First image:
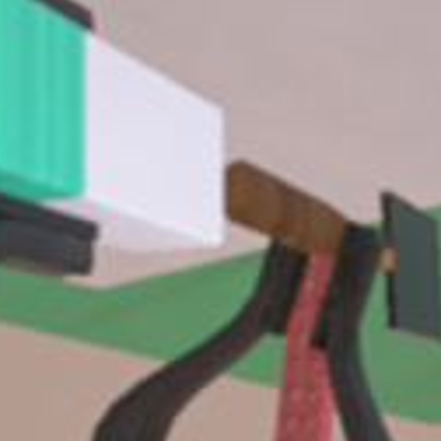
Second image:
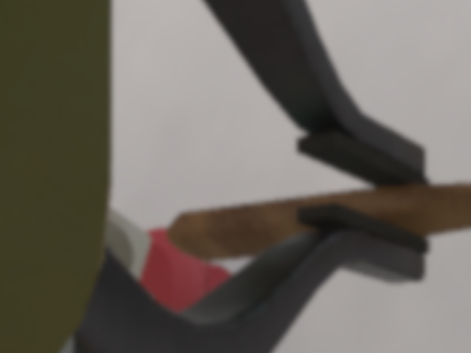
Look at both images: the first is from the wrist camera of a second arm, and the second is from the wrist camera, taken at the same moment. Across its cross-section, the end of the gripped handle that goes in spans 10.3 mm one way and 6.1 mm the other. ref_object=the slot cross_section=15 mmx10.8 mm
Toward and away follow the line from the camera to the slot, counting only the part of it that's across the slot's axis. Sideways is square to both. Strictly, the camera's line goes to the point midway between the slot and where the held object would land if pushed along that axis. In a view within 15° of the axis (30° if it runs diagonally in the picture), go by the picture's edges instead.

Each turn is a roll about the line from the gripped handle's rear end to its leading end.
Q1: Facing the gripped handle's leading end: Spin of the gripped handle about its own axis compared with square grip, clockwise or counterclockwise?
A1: counterclockwise

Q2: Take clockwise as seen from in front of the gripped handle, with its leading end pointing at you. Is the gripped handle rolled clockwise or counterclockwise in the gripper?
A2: counterclockwise
